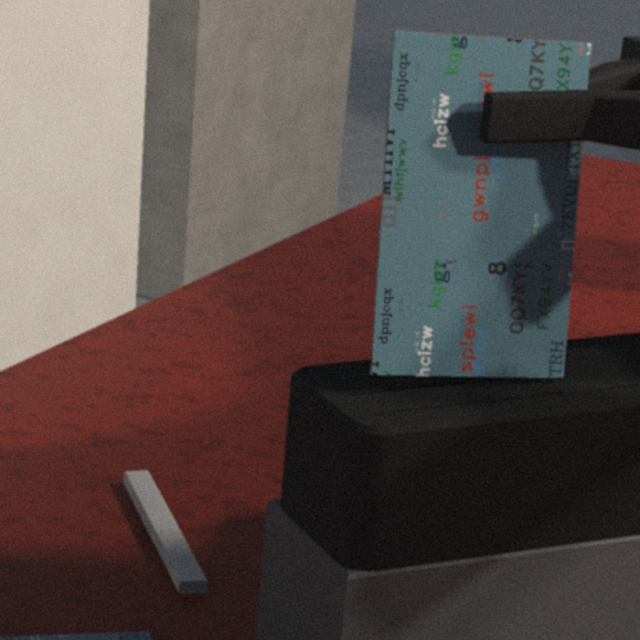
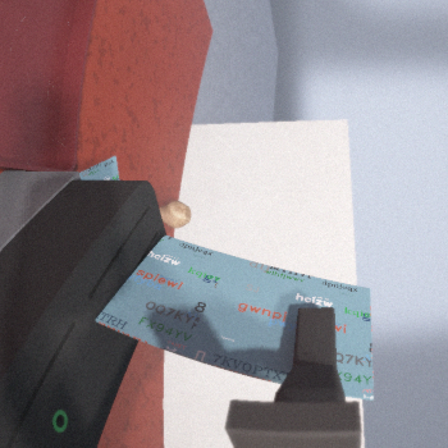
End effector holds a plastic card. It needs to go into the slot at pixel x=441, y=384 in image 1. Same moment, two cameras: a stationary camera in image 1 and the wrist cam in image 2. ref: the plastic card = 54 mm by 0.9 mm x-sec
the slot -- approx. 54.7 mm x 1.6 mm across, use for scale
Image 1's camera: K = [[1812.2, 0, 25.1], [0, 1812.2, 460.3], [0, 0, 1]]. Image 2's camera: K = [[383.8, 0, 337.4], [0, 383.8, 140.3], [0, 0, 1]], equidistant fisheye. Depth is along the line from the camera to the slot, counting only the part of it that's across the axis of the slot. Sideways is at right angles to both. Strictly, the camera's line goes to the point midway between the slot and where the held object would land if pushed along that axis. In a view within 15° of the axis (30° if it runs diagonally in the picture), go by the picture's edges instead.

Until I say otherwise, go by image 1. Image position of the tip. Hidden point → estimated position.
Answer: [467, 376]
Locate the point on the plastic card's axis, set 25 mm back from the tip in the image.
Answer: [475, 279]
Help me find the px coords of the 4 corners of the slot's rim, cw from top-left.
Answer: [348, 392], [529, 373], [532, 375], [351, 394]
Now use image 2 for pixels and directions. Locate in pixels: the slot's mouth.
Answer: [134, 273]
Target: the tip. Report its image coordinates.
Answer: [133, 272]
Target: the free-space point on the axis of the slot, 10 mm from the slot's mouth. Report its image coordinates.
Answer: [157, 275]
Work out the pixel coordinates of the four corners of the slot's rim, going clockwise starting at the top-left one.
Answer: [157, 231], [158, 234], [107, 327], [105, 323]
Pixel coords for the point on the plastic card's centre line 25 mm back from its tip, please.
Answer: [197, 294]
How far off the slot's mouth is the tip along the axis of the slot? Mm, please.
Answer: 3 mm
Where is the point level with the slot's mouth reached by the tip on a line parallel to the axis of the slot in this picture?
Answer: [125, 271]
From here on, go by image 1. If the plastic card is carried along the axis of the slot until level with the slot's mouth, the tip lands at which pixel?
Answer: [466, 388]
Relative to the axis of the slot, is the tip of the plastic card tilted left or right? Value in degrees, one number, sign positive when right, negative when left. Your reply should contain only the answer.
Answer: 3
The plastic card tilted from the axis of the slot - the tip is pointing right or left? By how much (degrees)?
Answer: 3° right
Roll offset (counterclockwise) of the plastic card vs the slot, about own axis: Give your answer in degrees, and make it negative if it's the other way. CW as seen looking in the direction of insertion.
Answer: -5
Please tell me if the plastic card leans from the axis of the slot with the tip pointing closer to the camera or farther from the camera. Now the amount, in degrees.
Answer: 15° closer
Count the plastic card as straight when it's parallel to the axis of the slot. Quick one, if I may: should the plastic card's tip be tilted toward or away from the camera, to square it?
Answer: Away
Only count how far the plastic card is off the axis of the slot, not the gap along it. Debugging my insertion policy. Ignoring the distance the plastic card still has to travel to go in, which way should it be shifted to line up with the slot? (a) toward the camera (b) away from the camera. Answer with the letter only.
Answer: b
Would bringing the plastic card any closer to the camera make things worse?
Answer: Yes
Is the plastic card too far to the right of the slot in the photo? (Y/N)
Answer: Y
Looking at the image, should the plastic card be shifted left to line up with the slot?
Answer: Yes
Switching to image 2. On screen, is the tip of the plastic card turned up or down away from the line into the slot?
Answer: up
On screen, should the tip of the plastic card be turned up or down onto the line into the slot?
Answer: down
